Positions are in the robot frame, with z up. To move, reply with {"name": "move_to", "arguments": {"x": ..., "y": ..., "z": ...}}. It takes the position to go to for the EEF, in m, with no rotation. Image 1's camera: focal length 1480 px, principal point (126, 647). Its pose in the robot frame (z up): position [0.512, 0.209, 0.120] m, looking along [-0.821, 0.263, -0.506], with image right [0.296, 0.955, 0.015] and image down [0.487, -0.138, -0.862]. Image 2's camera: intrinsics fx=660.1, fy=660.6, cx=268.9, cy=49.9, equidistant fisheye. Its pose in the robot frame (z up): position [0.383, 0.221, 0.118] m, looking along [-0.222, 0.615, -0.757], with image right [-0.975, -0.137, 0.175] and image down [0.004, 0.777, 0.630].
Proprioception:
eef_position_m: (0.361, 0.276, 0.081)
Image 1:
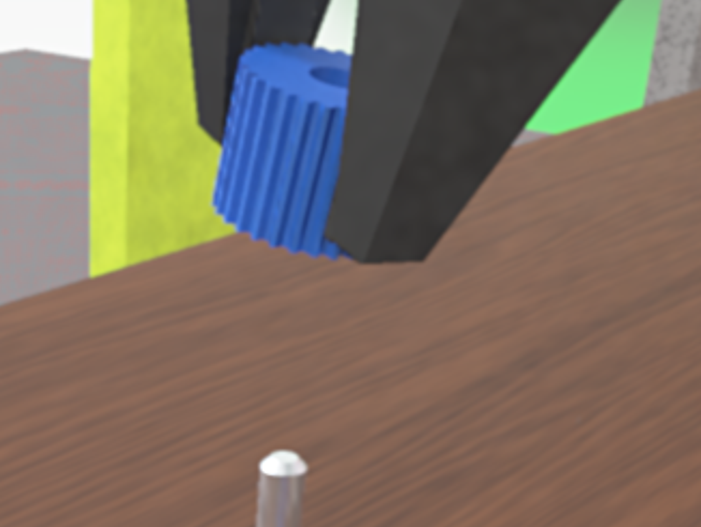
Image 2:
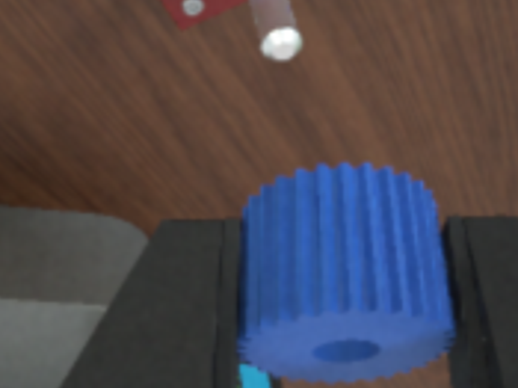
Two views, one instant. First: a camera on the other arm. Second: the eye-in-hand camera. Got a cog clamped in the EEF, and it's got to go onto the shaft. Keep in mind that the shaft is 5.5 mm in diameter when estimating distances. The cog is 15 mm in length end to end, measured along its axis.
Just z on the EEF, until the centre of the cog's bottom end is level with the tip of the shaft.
{"name": "move_to", "arguments": {"x": 0.361, "y": 0.276, "z": 0.053}}
